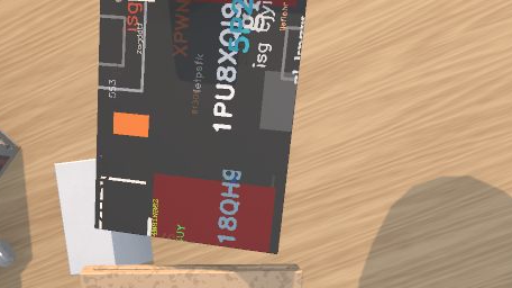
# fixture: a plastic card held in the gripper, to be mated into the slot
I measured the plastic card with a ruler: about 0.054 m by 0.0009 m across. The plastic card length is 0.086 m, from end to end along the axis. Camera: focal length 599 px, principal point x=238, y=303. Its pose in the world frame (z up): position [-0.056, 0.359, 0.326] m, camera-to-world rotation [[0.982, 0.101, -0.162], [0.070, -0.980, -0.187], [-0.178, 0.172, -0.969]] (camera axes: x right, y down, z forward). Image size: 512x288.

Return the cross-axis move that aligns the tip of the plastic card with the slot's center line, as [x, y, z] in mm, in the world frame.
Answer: [1.7, 0.4, -3.1]

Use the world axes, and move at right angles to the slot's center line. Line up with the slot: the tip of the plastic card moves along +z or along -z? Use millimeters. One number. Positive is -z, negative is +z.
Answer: 3.1

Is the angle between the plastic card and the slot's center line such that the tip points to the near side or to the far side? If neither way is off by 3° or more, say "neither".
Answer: neither

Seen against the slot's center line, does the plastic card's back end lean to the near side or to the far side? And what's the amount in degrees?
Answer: 0°

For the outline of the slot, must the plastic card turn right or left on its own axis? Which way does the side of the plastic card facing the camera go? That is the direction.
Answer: right

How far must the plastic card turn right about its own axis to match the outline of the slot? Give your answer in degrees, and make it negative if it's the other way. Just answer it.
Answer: 18

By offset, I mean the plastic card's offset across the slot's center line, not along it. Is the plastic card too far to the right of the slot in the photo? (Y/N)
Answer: N

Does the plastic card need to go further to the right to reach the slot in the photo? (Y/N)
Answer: Y

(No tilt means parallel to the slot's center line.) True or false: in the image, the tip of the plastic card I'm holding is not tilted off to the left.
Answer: False

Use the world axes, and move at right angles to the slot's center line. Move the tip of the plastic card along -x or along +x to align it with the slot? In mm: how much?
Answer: 1.7 mm +x

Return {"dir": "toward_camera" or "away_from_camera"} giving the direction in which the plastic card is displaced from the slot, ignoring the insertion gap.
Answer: {"dir": "toward_camera"}

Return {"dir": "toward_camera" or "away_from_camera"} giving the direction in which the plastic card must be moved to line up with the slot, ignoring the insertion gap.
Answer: {"dir": "away_from_camera"}

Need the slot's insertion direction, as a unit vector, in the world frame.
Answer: [0.04, -0.99, -0.11]

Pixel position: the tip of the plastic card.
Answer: x=183, y=240

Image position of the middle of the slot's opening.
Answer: x=192, y=268

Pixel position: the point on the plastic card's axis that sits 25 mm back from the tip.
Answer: x=189, y=149

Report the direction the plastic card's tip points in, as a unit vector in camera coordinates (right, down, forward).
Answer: [-0.09, 0.95, 0.29]

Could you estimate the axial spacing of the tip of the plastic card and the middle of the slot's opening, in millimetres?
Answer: 8.4

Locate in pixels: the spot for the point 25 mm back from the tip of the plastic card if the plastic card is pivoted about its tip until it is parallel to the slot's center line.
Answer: x=181, y=148

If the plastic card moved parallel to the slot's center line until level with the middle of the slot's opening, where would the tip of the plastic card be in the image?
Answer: x=183, y=270

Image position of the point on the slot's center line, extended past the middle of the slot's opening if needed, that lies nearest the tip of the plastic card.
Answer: x=192, y=239

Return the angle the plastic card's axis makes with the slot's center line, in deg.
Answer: 5
